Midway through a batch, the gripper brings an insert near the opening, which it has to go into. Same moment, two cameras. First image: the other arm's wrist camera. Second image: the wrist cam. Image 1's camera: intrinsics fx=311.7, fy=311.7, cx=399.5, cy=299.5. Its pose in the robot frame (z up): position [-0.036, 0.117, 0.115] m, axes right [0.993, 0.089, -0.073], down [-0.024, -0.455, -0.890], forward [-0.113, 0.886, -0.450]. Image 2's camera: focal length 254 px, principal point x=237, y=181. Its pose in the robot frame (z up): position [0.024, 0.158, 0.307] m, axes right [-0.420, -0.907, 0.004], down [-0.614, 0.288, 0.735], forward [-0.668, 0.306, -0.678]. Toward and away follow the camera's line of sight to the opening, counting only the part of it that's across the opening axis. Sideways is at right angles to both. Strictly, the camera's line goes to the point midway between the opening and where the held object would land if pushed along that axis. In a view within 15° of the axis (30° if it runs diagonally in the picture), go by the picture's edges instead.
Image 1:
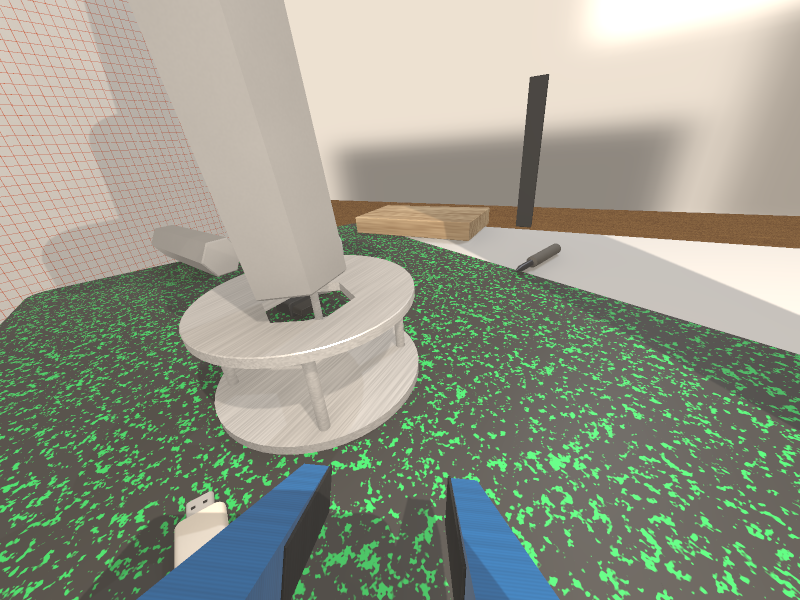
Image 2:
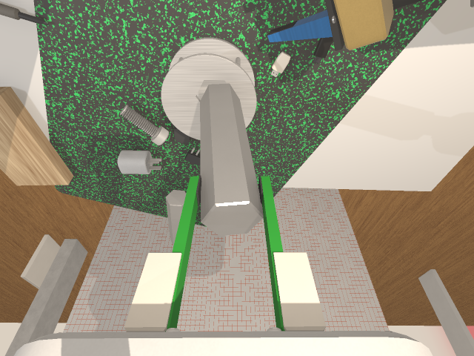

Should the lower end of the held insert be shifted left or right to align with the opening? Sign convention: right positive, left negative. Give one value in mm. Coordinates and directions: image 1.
+2.0

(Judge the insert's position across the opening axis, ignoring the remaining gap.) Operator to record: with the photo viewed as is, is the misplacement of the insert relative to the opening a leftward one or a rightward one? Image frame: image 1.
Leftward

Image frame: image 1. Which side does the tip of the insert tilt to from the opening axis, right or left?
right

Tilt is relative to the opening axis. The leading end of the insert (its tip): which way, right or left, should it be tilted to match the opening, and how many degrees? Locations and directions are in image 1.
Left, 4°

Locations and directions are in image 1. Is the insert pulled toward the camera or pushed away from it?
pulled

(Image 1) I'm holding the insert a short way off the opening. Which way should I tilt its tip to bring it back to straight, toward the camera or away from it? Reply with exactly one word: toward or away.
toward

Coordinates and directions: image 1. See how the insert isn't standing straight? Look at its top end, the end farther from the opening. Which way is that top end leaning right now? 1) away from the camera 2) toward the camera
2

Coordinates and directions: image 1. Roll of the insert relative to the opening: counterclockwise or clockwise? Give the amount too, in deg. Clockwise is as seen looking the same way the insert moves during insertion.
0 degrees

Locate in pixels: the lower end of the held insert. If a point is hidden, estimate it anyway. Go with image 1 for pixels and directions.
x=298, y=277

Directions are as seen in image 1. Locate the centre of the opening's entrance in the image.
x=308, y=300

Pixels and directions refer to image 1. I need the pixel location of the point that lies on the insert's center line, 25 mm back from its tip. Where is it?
x=278, y=216

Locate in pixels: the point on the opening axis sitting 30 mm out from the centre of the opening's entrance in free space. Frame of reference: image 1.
x=293, y=233

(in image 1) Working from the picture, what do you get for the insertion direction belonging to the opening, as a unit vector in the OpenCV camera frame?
[0.07, 0.89, 0.45]

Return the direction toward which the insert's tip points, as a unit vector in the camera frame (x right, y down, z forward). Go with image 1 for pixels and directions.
[0.12, 0.84, 0.52]

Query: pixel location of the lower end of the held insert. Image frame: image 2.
x=219, y=99

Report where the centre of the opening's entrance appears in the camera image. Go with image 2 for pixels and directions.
x=215, y=96

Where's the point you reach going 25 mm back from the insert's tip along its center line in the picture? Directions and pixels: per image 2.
x=221, y=113

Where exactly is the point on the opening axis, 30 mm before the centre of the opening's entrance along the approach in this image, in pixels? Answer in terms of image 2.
x=213, y=111

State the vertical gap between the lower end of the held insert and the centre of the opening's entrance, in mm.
13.9

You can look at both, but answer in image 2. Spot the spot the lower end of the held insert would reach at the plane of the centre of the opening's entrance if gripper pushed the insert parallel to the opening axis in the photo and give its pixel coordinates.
x=220, y=93

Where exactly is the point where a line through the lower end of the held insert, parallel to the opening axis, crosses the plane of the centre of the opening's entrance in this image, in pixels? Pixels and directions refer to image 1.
x=305, y=307

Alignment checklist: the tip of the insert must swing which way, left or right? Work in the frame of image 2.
right
